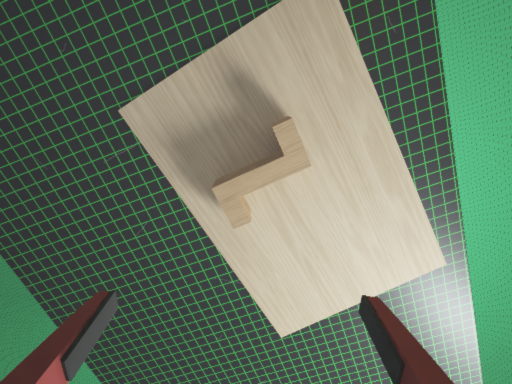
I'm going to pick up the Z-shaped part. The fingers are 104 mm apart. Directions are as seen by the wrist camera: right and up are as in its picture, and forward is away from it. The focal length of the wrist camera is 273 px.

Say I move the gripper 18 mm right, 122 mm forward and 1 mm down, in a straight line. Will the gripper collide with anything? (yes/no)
no
